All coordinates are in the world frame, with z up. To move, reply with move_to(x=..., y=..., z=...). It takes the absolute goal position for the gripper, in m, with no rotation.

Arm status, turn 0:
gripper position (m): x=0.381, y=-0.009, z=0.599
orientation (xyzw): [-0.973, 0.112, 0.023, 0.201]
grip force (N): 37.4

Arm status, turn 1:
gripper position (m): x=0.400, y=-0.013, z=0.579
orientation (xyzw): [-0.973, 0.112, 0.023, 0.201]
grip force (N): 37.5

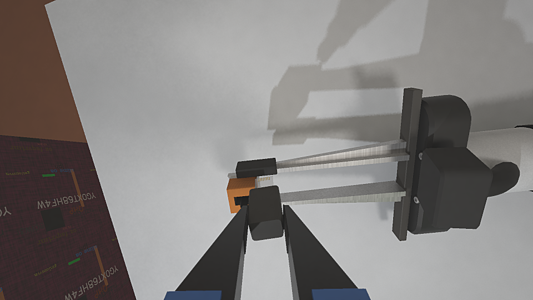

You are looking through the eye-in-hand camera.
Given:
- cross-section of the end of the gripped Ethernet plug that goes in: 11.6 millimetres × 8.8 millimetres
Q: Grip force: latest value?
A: 37.5 N
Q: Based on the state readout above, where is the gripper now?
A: x=0.400, y=-0.013, z=0.579
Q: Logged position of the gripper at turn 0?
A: x=0.381, y=-0.009, z=0.599
